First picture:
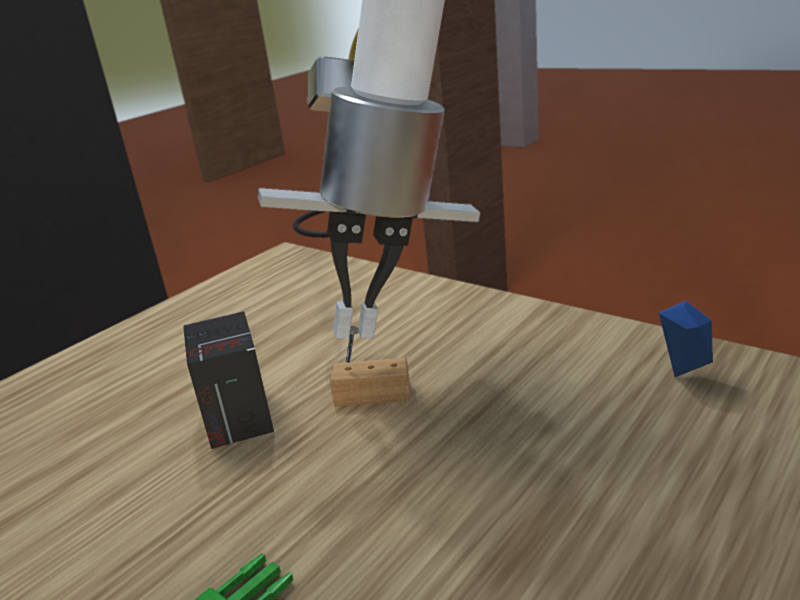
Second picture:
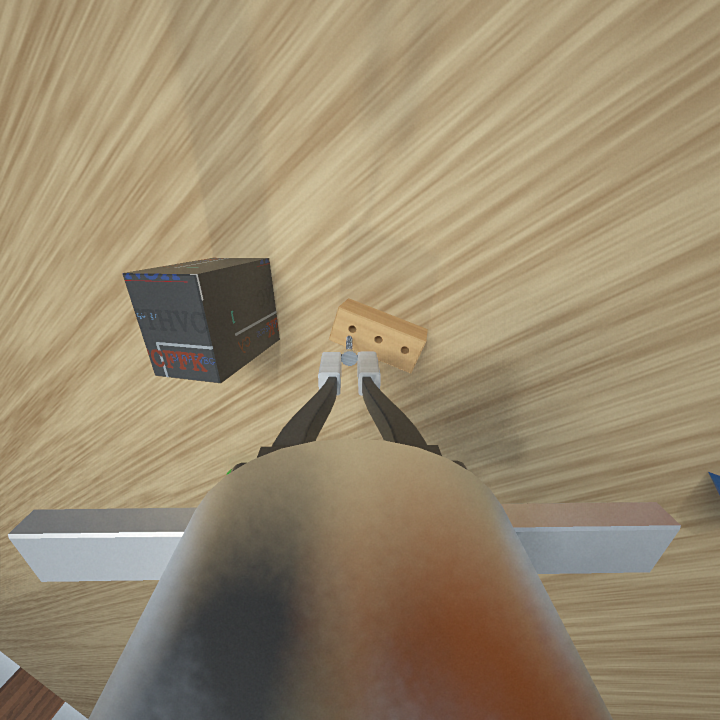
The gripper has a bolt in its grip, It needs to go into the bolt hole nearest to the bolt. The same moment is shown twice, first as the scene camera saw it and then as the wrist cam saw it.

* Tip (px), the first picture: [347, 362]
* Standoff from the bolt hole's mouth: 6.2 mm
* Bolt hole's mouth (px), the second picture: [352, 329]
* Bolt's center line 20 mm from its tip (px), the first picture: [352, 333]
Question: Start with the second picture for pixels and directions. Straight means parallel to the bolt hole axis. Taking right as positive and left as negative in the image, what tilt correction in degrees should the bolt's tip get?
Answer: 16°
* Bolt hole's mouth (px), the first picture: [348, 368]
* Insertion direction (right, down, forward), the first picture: [0.11, 0.89, 0.45]
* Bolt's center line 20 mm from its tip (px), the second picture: [349, 355]
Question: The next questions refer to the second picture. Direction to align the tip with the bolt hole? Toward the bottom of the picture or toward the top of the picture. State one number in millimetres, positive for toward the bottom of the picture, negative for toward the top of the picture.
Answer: -2.5
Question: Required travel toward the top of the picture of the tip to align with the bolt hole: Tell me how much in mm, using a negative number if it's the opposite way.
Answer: 2.5
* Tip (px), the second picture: [349, 338]
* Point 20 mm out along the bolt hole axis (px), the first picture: [343, 340]
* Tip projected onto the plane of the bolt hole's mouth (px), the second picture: [352, 334]
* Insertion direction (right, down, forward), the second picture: [0.25, -0.39, 0.88]
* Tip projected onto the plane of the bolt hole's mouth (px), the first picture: [349, 370]
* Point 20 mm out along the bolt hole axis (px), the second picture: [340, 343]
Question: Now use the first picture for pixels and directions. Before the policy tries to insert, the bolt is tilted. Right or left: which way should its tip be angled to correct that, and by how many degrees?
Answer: Right, 16 degrees
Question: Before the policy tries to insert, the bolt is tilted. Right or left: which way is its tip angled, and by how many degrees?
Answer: Left, 16 degrees
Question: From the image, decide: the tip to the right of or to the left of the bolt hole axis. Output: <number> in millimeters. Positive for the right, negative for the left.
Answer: 0.4
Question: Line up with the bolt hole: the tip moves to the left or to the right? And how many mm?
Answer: Left, 0.4 mm
